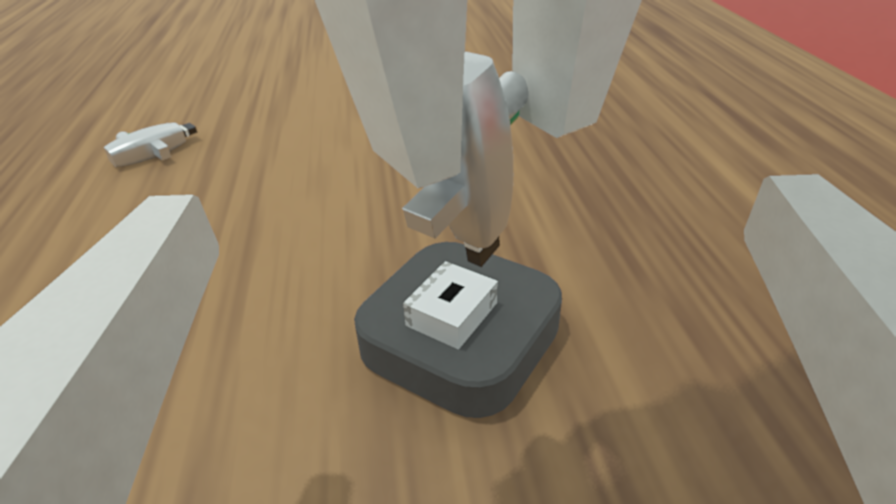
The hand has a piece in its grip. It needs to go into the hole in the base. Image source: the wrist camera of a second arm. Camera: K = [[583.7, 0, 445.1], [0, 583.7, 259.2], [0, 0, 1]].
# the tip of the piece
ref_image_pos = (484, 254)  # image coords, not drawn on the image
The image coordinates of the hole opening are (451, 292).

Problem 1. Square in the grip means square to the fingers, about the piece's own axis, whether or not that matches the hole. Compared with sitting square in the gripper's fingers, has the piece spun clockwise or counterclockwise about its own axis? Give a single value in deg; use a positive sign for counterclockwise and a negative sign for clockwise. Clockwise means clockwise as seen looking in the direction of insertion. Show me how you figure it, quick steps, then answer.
Across its tip, its midline runs from (477, 251) to (491, 257)
Square in the fingers, that would run from (479, 249) to (489, 258)
So it's rolled about 20° counterclockwise
Final answer: 20

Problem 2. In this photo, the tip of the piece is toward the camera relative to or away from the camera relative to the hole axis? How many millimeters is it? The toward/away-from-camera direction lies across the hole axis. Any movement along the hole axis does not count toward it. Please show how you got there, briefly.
Tip at (484, 254), hole at (451, 292)
Gap along the axis ≈ 27.1 mm
Pushed straight in, it lands at (482, 369)
Its miss has a component of 77.7 px toward the camera
Scale that way ≈ 3.58 px/mm
Offset = 77.7 / 3.58 = 21.7 mm
Final answer: Toward, 21.7 mm

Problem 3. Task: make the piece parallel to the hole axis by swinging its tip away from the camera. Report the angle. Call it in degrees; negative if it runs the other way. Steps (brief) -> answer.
Tip at (484, 254)
20 mm back along its center line: (470, 149)
If it were straight, that would be at (485, 137)
The difference has a component of 9.9 px toward the camera
At about 3.52 px/mm, that's 9.9 / 3.52 = 2.8 mm
Its upper end leans asin(2.8 / 20) = 8° that way, so its tip points away from the camera
Final answer: -8

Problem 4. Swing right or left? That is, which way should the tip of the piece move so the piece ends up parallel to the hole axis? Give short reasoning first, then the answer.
Tip at (484, 254)
20 mm back along its center line: (470, 149)
If it were straight, that would be at (485, 137)
The difference has a component of 15.9 px left
At about 7.54 px/mm, that's 15.9 / 7.54 = 2.1 mm
Its upper end leans asin(2.1 / 20) = 6° that way, so its tip points right
Final answer: Left

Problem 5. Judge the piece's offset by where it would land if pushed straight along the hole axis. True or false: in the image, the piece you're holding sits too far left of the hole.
False

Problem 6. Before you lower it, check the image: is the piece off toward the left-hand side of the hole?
No

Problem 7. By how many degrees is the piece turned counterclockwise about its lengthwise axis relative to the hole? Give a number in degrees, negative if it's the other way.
-4

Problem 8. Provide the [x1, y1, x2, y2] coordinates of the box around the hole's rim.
[436, 281, 465, 303]

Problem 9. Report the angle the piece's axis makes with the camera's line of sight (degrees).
44°

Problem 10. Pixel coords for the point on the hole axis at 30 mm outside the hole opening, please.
(446, 169)

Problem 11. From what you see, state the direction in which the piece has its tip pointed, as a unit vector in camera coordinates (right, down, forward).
[0.14, 0.68, 0.72]
